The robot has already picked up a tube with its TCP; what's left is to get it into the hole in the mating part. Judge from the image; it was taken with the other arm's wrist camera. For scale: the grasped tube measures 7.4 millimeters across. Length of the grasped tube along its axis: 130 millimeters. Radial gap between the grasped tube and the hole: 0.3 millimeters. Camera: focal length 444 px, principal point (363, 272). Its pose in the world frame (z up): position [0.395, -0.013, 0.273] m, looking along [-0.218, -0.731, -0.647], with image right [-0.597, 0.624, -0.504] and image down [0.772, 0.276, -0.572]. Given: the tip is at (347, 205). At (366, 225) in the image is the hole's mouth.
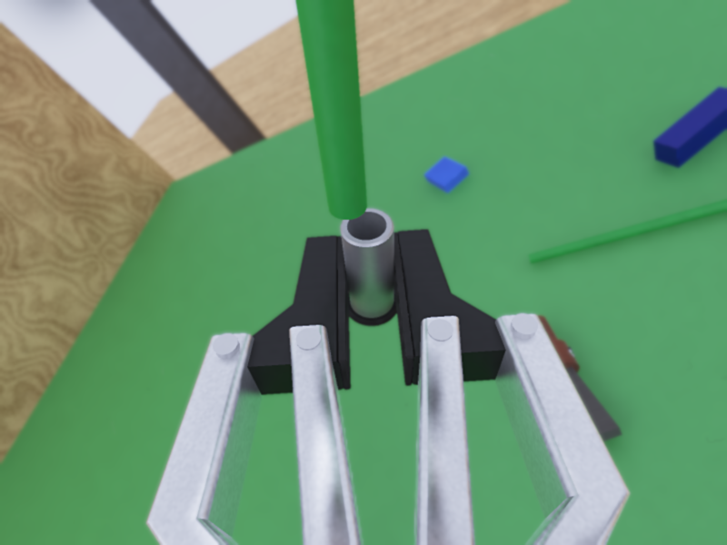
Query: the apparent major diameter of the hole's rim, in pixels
40 px
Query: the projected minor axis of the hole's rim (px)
29 px
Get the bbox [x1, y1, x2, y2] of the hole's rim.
[347, 211, 386, 240]
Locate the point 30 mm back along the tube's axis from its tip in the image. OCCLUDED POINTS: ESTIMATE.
(329, 40)
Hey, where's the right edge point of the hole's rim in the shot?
(386, 223)
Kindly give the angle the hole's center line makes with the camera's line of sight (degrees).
44 degrees
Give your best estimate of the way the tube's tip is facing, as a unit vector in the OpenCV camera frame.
[0.05, 0.62, 0.78]
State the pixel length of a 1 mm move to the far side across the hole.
3.6
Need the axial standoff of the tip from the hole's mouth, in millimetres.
6.9 mm
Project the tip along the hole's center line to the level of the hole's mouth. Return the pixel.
(350, 231)
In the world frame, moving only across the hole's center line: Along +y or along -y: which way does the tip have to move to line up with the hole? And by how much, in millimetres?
+y, 1.1 mm
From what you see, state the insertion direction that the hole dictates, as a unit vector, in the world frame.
[0.27, -0.37, -0.89]
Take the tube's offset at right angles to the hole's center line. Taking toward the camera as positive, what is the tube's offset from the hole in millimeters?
1.2 mm
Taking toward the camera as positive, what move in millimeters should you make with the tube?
-1.2 mm
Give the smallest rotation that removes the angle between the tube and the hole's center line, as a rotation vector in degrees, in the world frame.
[0, 0, 0]
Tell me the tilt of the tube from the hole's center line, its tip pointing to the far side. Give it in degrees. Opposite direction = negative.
0
